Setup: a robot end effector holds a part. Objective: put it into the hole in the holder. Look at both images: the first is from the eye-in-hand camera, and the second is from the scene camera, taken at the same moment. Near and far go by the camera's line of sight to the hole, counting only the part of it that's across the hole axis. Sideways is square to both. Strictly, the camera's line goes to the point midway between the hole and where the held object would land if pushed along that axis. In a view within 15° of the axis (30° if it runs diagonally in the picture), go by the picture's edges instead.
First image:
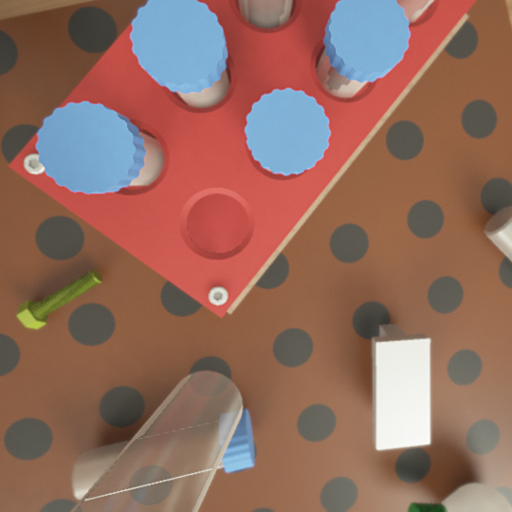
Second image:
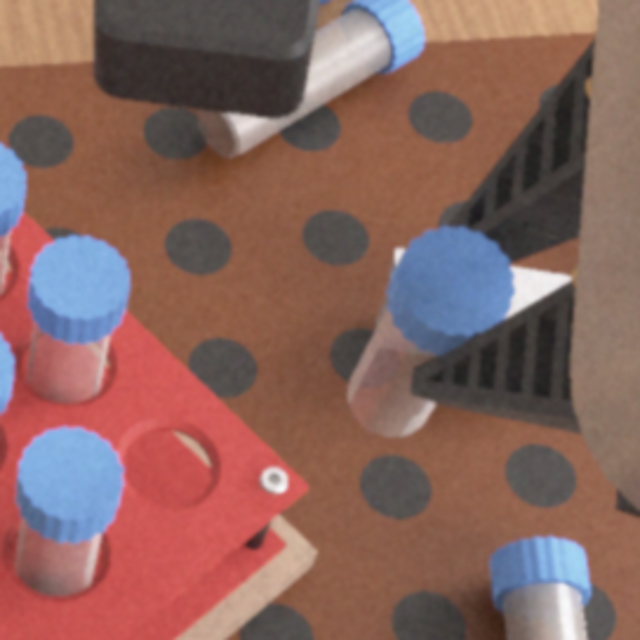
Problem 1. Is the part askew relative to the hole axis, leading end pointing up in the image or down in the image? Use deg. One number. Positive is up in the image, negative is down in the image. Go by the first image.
0
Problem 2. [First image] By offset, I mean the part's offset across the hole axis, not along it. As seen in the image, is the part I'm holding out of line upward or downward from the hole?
downward
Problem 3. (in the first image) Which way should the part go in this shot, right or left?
It should go left.
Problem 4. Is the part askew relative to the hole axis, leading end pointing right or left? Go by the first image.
Right
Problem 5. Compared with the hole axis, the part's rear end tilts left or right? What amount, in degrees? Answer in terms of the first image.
11 degrees left
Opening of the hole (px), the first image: [217, 224]
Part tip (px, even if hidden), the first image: [208, 403]
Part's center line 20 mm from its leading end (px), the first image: [177, 451]
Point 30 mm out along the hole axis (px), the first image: [206, 233]
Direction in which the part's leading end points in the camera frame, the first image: [0.00, -0.08, 1.00]
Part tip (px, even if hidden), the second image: [388, 398]
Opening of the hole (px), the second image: [168, 463]
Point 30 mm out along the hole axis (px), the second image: [185, 395]
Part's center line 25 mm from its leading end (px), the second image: [413, 355]
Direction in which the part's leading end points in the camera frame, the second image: [-0.01, 0.40, 0.91]
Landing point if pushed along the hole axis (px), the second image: [350, 492]
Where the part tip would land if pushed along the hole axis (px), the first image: [222, 345]
